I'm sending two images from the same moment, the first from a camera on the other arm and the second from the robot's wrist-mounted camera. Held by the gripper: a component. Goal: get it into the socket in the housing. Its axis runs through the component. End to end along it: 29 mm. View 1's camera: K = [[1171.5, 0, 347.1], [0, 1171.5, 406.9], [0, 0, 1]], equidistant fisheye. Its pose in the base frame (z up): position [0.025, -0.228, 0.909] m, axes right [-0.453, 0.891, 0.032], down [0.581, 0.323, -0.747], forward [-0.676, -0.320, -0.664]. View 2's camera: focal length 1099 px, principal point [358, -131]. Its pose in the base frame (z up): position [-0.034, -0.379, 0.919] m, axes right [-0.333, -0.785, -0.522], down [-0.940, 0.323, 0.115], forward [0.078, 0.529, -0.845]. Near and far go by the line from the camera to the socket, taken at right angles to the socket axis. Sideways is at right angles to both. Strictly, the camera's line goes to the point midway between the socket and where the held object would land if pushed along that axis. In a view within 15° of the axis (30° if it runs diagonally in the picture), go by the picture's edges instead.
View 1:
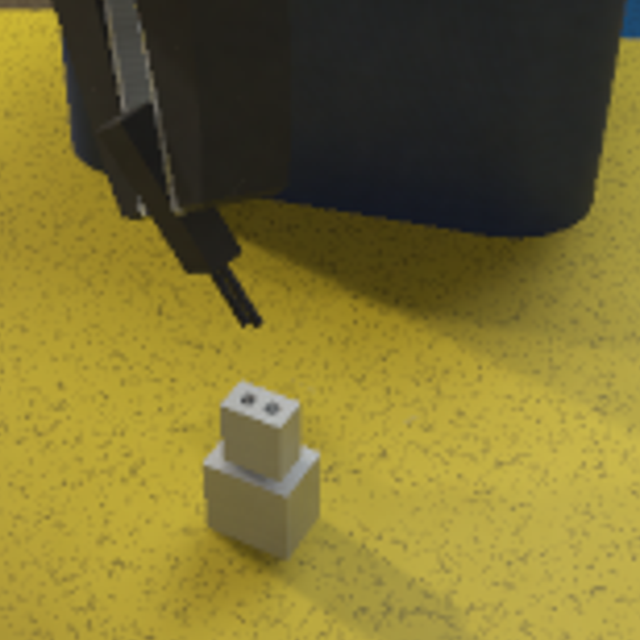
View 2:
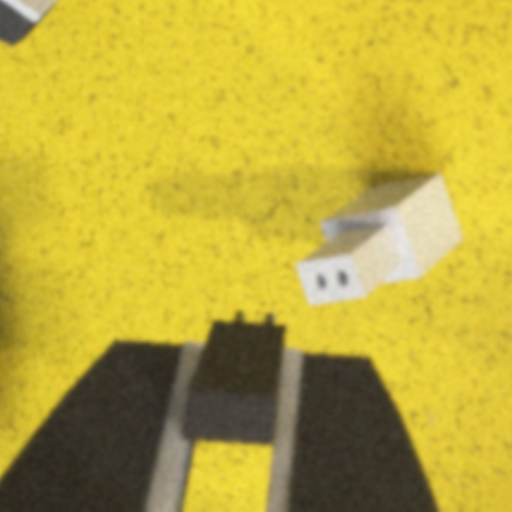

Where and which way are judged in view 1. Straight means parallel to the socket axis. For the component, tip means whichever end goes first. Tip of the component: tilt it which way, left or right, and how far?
29° to the left

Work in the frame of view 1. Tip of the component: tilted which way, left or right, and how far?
29° to the right

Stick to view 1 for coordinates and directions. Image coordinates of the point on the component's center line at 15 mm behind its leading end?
[187, 219]

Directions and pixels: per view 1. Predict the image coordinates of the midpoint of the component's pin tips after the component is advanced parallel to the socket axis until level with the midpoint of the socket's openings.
[255, 413]

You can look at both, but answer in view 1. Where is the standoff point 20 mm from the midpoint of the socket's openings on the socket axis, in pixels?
[257, 275]

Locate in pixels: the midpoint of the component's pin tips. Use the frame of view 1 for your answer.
[252, 324]

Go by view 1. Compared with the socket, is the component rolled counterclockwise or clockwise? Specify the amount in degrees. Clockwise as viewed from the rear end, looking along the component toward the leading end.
23 degrees clockwise

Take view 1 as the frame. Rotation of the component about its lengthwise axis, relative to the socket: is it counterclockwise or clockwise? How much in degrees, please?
23 degrees clockwise

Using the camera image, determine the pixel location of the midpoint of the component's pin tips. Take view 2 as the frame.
[254, 317]

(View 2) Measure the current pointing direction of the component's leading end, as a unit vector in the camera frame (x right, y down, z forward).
[-0.02, 0.09, 1.00]

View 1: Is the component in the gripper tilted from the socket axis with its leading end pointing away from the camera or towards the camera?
Towards

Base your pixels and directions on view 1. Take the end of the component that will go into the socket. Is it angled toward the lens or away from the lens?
Toward the lens

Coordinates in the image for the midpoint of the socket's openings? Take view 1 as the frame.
[260, 403]

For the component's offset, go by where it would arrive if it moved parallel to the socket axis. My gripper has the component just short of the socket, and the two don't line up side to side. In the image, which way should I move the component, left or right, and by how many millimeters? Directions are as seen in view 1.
Right, 1 mm

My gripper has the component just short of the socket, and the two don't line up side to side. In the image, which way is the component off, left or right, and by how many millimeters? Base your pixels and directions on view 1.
Left, 1 mm

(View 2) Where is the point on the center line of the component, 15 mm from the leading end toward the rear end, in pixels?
[243, 362]

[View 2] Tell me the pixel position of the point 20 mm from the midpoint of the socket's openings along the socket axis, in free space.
[231, 357]

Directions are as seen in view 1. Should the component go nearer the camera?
No

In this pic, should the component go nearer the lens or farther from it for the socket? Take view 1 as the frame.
Farther

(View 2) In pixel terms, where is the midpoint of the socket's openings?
[329, 279]

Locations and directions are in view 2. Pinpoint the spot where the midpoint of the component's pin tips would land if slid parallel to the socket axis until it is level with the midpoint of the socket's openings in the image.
[322, 265]

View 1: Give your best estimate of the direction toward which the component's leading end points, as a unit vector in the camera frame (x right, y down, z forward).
[0.48, 0.79, 0.37]

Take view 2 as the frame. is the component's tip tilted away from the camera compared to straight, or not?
yes

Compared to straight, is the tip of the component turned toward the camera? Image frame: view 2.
No
